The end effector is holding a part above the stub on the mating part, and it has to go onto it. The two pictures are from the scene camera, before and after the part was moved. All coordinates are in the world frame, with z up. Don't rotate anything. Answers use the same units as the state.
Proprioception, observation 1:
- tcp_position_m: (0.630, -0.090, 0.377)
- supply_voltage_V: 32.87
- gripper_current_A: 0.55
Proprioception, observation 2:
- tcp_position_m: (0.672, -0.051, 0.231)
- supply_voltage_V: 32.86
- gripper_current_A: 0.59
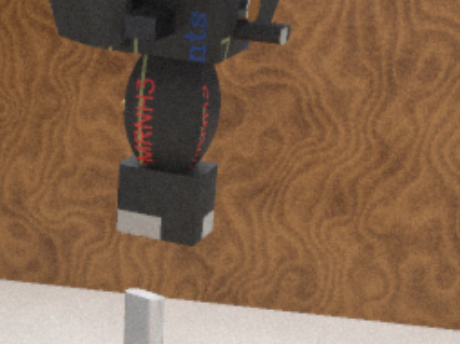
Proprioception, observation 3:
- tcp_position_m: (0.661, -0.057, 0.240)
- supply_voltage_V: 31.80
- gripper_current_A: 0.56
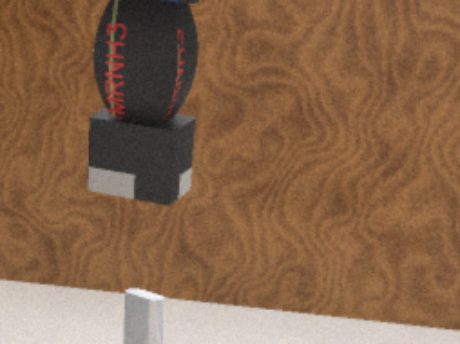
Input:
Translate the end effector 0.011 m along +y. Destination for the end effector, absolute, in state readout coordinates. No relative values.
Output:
(0.661, -0.046, 0.240)

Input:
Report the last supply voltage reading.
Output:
31.80 V
